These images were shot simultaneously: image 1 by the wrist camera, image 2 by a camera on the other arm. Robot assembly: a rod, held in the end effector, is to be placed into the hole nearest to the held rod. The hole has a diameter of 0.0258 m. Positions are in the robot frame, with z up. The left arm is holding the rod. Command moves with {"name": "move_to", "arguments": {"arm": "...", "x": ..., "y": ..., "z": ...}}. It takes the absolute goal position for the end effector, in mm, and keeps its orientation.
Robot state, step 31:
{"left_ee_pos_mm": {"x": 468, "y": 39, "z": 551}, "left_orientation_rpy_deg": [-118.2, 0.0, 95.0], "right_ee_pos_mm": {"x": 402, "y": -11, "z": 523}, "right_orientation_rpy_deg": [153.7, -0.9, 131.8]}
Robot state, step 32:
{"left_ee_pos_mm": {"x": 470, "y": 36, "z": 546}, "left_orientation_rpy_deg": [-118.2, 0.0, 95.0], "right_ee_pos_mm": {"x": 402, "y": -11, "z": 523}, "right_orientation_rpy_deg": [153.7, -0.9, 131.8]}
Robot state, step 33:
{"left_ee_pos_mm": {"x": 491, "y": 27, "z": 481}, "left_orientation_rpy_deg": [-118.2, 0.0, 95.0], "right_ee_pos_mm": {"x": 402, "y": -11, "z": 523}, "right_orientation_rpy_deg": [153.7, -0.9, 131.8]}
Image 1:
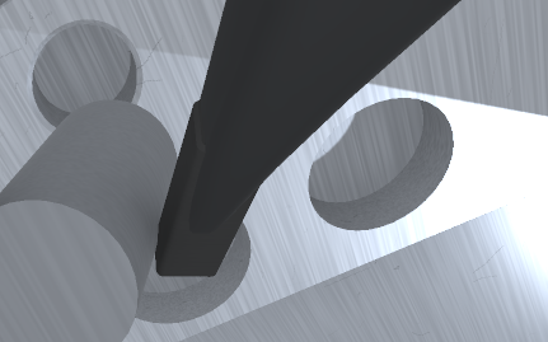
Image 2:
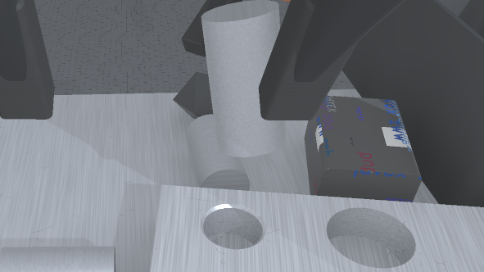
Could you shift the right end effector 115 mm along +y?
{"name": "move_to", "arguments": {"arm": "right", "x": 402, "y": 104, "z": 523}}
